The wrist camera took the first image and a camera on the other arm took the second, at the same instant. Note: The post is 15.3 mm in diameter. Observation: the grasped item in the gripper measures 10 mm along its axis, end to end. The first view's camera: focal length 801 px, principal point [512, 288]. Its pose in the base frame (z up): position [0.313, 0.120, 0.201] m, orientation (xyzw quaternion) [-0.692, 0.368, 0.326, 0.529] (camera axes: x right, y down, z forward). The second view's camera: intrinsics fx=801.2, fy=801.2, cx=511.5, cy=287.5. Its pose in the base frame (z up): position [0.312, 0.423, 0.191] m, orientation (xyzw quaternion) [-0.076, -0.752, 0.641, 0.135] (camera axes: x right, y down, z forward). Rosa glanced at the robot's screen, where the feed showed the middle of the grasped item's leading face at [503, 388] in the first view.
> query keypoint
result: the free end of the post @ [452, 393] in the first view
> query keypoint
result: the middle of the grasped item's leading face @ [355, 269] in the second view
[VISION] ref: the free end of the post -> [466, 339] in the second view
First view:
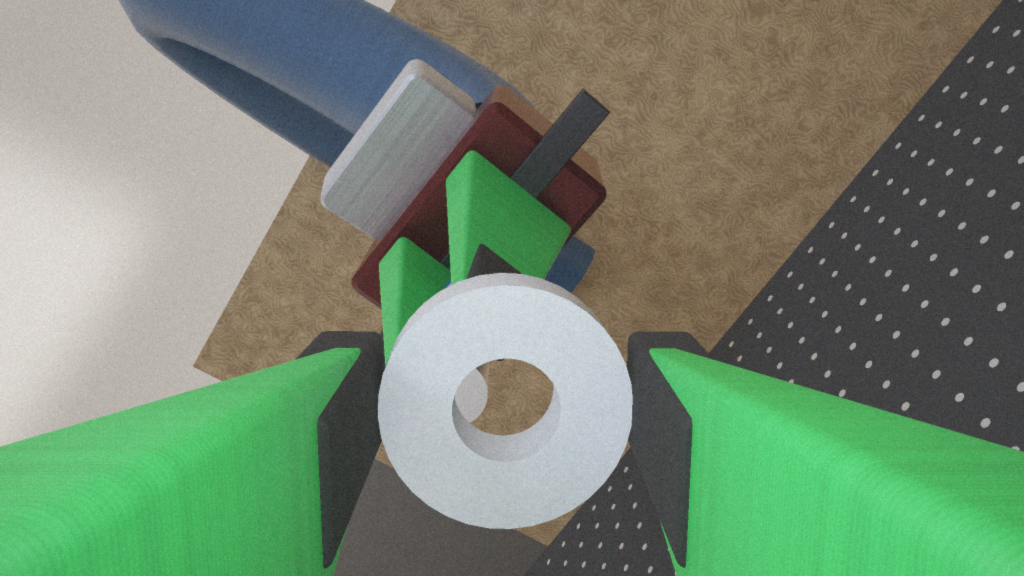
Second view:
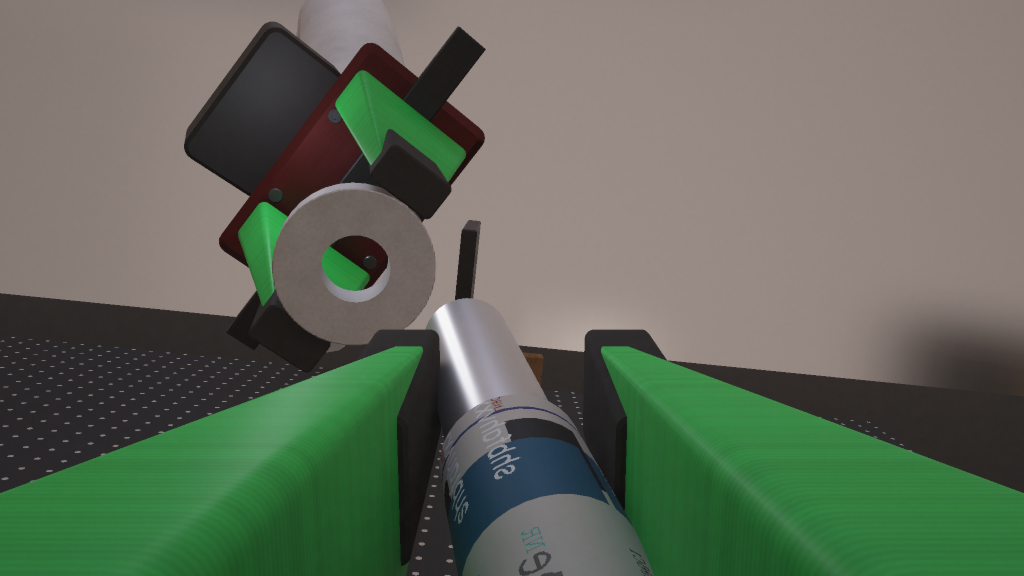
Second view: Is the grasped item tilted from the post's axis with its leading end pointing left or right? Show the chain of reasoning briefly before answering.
Leading end at [355, 269]
10 mm back along its center line: [355, 259]
If it were straight, that would be at [356, 258]
The difference has a component of 1.1 px left
At about 4.24 px/mm, that's 1.1 / 4.24 = 0.3 mm
Its tail end leans asin(0.3 / 10) = 2° that way, so its leading end points right
Answer: Right

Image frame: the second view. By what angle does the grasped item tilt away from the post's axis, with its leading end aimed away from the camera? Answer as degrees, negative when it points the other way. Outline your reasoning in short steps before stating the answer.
Leading end at [355, 269]
10 mm back along its center line: [355, 259]
If it were straight, that would be at [356, 258]
The difference has a component of 0.9 px away from the camera
At about 4.06 px/mm, that's 0.9 / 4.06 = 0.2 mm
Its tail end leans asin(0.2 / 10) = 1° that way, so its leading end points towards the camera
Answer: -1

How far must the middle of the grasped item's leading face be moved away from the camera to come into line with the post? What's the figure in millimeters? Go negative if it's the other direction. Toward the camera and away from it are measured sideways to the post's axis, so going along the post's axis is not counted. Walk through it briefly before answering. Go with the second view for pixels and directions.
The second view: leading end at [355, 269], post at [466, 339]
The first view: leading end at [503, 388], post at [452, 393]
Let g be the gap along the axis, d the offset away from the second view's camera, and s the offset to the right in the second view
s ≈ -19.3 mm
In the second view it looks 23.7 mm out along the axis: 0.36 g - 0.92 d - 0.17 s = 23.7
In the first view it looks -2.3 mm out along the axis: 0.32 g + 0.55 d + 0.77 s = -2.3
Solving: g = 46.3 mm, d = -4.1 mm
Answer: 4.1

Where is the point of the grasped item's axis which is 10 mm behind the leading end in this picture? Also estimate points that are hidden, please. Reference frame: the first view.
[506, 409]

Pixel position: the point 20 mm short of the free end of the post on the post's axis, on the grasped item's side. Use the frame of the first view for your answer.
[446, 427]

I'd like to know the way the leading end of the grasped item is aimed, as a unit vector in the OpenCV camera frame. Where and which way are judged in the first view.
[-0.05, -0.19, 0.98]

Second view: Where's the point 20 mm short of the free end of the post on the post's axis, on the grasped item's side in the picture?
[454, 305]

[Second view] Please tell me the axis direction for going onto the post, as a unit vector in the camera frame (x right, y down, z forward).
[0.18, 0.28, -0.94]

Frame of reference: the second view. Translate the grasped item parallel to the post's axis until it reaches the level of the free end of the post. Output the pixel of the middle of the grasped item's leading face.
[354, 336]

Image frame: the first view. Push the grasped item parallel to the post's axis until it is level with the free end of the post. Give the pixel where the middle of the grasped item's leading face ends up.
[503, 320]
